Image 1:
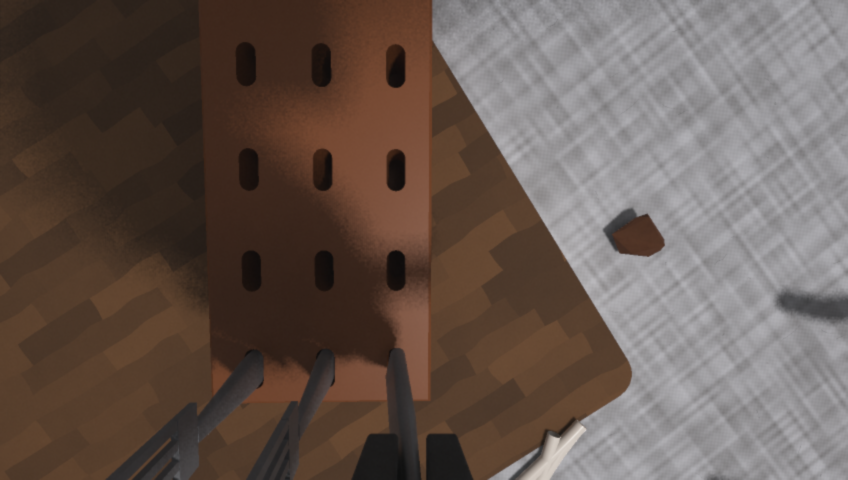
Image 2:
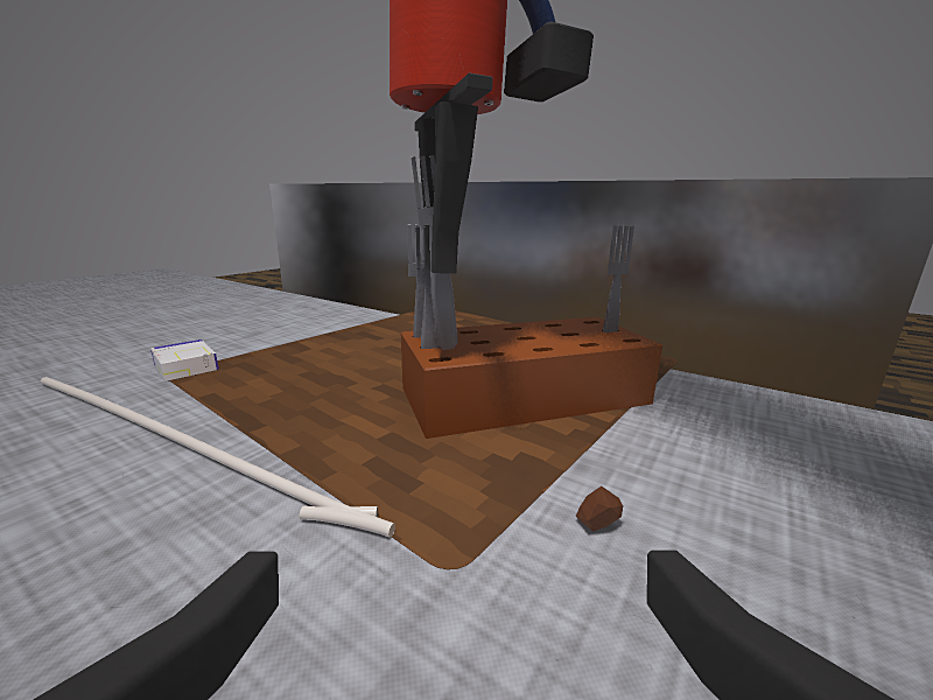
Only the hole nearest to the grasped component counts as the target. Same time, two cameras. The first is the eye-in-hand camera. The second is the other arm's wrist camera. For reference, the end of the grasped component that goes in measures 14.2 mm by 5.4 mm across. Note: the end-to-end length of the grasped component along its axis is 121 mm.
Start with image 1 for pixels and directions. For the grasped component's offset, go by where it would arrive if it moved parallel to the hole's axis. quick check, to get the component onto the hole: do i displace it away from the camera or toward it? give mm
away from the camera, 5.7 mm
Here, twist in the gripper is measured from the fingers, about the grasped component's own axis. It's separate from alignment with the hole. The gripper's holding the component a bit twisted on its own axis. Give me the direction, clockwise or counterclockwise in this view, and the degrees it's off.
Clockwise, 12.1°
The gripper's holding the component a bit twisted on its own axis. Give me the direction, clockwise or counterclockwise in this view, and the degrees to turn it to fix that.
Counterclockwise, 12.1°
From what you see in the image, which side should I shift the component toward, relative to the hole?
The right
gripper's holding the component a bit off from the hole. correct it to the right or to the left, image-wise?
to the right
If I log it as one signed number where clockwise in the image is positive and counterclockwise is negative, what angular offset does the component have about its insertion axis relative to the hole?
11.6°
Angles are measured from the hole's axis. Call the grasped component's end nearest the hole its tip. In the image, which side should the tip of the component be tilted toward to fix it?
Right
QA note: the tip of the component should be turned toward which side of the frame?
Right
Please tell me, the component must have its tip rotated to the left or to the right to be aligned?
To the right.
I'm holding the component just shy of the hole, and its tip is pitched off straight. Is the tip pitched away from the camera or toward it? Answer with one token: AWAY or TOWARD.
TOWARD
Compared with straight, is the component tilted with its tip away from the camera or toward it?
It's tilted with its tip toward the camera.
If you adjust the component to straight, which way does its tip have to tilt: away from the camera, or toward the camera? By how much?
Away from the camera, 6.9 degrees
